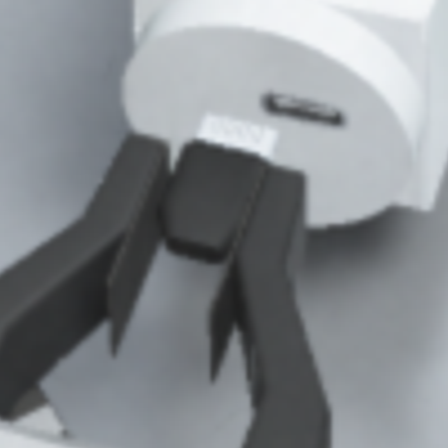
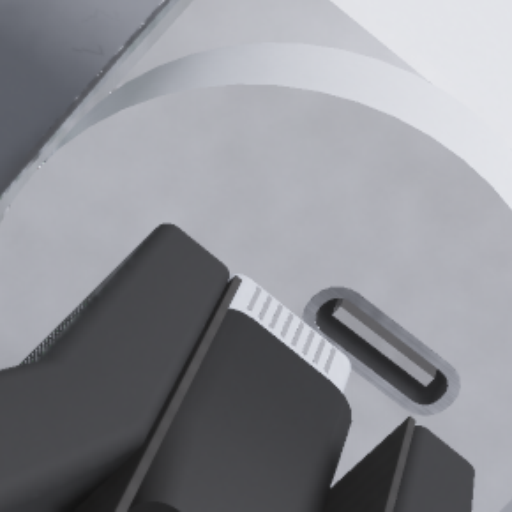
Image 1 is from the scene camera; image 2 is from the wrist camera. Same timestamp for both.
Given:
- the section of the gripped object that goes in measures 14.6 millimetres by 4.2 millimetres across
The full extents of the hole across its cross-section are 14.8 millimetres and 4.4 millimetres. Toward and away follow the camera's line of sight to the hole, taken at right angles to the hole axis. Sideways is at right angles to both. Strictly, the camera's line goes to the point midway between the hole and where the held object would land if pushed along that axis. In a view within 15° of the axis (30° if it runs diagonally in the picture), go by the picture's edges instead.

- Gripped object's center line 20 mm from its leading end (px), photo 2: (218, 478)
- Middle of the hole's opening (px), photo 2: (382, 351)
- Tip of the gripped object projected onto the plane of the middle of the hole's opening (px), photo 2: (301, 287)

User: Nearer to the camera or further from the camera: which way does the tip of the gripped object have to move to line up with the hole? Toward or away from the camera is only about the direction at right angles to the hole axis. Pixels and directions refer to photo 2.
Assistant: Further

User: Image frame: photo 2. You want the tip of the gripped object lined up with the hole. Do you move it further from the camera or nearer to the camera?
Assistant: Further

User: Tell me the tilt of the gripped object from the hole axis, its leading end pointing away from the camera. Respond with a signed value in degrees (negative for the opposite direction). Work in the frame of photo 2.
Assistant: 0
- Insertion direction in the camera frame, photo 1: [0.28, -0.66, 0.69]

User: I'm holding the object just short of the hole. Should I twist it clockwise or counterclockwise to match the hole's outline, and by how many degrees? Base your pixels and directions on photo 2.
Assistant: Counterclockwise, 2 degrees.

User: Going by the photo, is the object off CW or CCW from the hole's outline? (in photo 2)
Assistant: It's off 2° CW.
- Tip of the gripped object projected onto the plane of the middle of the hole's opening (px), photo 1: (252, 99)
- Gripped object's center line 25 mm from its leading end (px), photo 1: (199, 236)
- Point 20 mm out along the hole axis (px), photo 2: (337, 493)
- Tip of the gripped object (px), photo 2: (282, 329)

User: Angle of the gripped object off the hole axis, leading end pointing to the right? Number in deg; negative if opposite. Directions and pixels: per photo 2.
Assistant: 0
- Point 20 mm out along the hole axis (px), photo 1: (273, 196)
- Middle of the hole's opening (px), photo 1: (304, 111)
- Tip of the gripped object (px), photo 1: (240, 128)

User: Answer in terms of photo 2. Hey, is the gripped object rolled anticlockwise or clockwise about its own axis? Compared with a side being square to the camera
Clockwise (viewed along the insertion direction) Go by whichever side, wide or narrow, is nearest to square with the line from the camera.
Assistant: Clockwise
